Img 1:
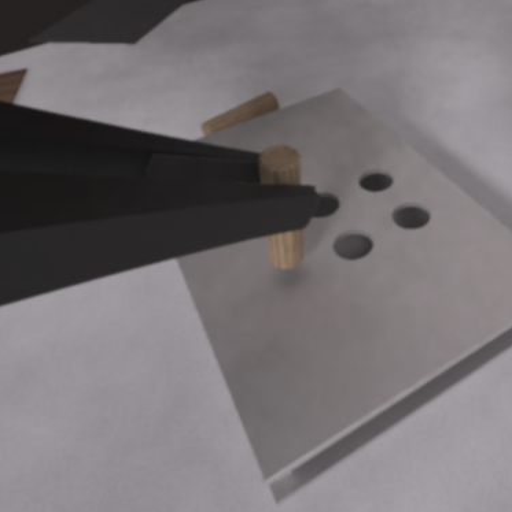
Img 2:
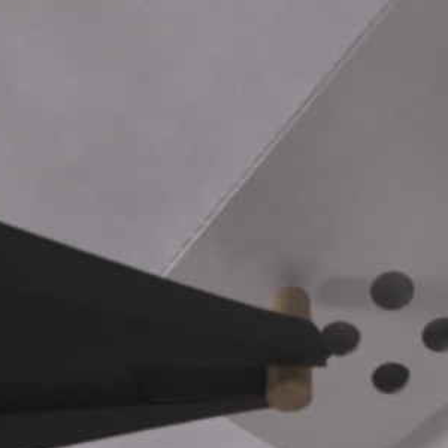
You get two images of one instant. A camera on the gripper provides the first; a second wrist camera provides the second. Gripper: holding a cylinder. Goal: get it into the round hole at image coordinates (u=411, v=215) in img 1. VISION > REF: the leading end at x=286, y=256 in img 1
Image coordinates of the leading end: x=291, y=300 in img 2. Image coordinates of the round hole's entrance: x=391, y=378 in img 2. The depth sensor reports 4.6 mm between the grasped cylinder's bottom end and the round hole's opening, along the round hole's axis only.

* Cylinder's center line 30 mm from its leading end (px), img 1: x=280, y=165
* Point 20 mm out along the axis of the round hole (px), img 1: x=410, y=161
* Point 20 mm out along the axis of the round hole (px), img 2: x=398, y=426
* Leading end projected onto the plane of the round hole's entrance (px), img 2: x=293, y=291
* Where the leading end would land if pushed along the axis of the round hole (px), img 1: x=290, y=268
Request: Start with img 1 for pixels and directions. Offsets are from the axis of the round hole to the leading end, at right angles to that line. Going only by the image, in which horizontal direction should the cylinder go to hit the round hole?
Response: Rightward
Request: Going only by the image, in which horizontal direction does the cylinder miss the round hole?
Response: Leftward
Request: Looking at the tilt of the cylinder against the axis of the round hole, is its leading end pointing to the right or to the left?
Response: Left
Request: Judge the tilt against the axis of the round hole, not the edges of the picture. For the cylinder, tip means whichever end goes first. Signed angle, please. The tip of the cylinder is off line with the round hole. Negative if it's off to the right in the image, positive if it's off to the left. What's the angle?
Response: 8°
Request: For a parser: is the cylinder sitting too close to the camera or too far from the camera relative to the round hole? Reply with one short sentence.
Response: It is too close to the camera.
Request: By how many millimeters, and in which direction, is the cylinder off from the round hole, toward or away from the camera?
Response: 12.8 mm toward the camera
